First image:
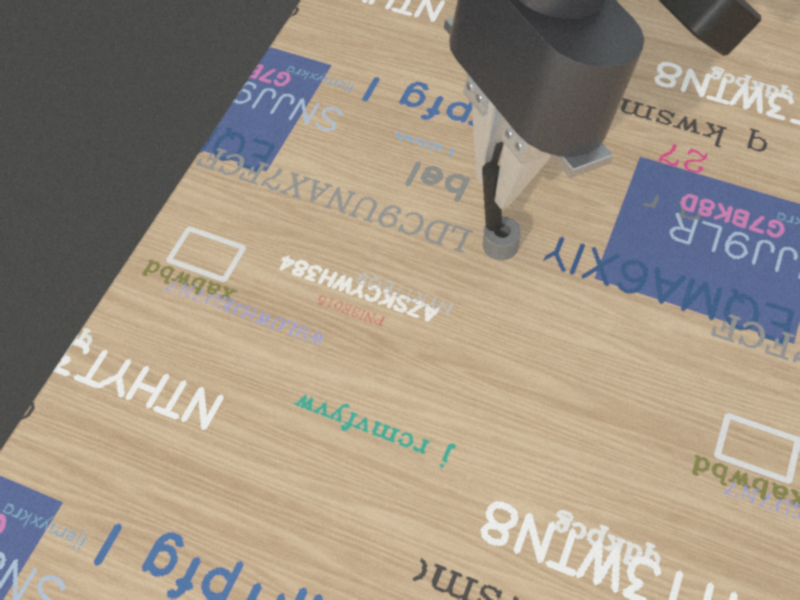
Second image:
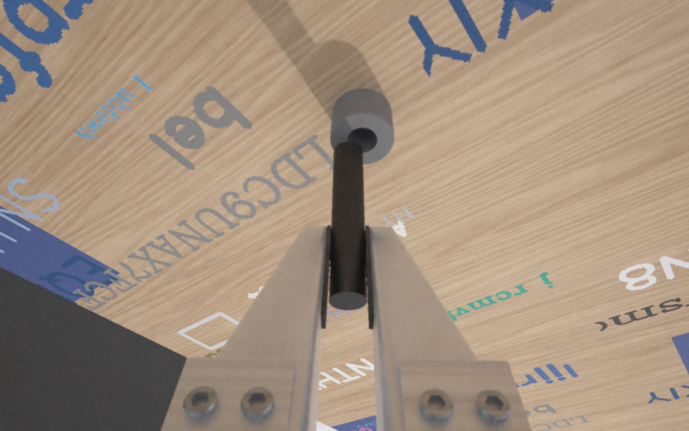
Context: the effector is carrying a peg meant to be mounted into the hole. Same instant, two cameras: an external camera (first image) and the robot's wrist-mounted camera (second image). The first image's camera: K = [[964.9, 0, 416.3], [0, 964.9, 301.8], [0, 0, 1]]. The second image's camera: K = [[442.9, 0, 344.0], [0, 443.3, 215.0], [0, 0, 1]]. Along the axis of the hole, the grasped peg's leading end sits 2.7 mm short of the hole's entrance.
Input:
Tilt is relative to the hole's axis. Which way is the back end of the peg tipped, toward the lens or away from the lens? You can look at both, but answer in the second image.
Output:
Away from the lens
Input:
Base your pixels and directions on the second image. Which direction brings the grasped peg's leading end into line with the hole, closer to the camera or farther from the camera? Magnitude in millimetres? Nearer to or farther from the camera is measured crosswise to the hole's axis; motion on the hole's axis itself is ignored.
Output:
Closer, 2.7 mm
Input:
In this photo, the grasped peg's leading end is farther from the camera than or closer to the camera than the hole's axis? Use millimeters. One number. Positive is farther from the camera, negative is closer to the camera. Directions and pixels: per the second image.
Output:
2.7
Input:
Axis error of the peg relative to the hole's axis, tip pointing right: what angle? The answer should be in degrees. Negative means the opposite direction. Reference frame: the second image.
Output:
-1
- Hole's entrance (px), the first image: (502, 230)
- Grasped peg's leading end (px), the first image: (493, 224)
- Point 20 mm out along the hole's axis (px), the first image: (504, 208)
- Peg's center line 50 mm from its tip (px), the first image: (491, 171)
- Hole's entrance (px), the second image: (362, 140)
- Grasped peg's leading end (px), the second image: (348, 152)
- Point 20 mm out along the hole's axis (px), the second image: (362, 182)
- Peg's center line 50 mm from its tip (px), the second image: (347, 295)
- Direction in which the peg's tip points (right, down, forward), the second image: [0.01, -0.78, 0.63]
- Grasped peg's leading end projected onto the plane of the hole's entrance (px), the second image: (348, 147)
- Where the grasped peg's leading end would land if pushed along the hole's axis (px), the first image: (493, 227)
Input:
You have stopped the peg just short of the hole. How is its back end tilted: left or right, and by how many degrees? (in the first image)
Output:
Left, 4°
